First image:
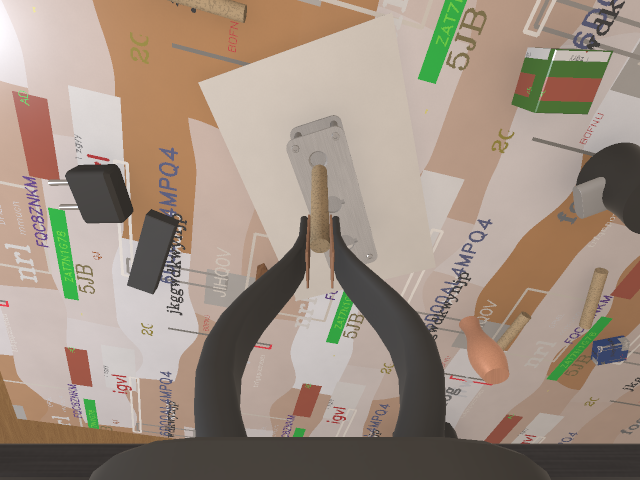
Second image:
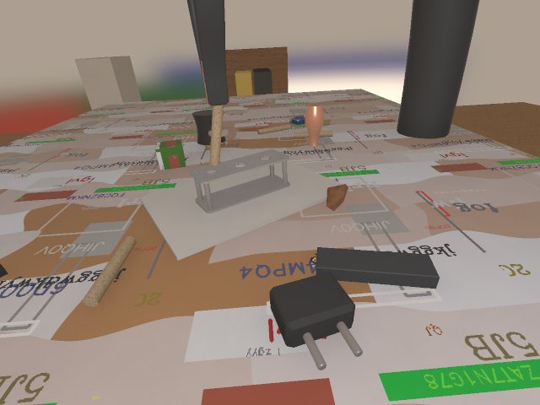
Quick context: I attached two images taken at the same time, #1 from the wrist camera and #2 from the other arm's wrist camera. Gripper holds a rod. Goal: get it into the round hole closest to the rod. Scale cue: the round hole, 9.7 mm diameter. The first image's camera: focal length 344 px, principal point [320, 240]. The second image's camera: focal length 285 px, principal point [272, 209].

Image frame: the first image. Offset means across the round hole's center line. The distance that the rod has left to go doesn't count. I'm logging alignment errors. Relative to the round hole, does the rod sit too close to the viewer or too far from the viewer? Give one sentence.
It sits too far from the viewer.
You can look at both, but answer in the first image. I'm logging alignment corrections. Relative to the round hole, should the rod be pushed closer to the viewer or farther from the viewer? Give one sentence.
It should be pushed closer to the viewer.
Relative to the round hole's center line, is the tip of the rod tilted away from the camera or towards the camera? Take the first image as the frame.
towards
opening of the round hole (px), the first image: [318, 160]
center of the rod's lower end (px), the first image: [319, 171]
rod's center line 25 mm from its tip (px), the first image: [319, 196]
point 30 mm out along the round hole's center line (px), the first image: [317, 178]
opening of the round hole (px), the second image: [211, 172]
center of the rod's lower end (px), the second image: [214, 163]
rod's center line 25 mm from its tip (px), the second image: [216, 136]
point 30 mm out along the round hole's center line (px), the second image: [206, 141]
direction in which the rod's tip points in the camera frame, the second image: [-0.15, 0.89, 0.44]
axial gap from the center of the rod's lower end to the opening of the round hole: 0.82 cm
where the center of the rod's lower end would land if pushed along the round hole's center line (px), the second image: [215, 171]
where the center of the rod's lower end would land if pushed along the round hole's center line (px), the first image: [319, 166]
